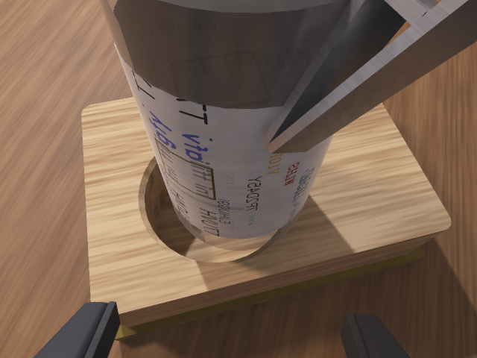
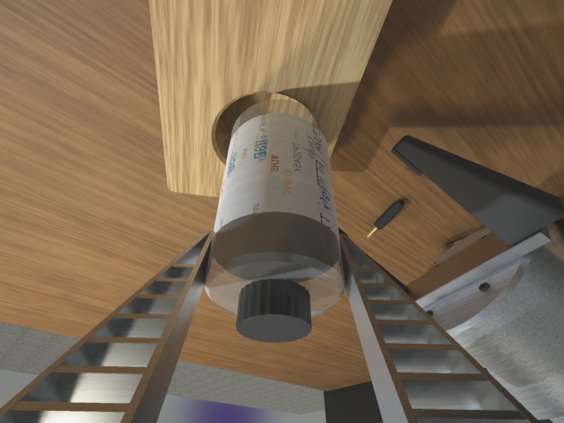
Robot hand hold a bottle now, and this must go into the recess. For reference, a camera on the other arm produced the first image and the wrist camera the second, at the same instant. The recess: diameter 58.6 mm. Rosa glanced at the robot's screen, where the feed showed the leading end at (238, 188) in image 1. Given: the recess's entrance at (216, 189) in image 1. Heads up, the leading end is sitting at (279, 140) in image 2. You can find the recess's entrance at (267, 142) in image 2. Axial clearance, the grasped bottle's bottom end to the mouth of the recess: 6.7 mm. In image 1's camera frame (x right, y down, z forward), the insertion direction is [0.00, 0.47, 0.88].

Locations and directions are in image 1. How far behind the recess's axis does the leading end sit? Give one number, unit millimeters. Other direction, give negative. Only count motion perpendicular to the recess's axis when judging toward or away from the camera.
-3.5
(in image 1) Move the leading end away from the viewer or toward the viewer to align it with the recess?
Away
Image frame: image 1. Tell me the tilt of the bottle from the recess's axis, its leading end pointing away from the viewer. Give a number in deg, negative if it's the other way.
-1
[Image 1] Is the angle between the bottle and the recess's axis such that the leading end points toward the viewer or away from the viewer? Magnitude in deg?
Toward, 1 deg
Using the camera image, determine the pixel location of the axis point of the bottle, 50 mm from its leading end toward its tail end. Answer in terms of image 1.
(240, 93)
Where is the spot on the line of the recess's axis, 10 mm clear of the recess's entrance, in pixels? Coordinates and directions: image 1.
(215, 177)
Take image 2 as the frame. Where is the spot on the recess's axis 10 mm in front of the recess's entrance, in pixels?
(267, 153)
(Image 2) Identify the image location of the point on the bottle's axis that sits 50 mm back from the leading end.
(277, 210)
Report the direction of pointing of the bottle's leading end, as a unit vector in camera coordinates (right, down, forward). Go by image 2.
[0.01, -0.76, 0.65]
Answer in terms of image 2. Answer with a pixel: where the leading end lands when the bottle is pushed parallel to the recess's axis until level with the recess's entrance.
(279, 132)
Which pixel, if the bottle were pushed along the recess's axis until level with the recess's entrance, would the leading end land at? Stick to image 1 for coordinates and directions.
(237, 196)
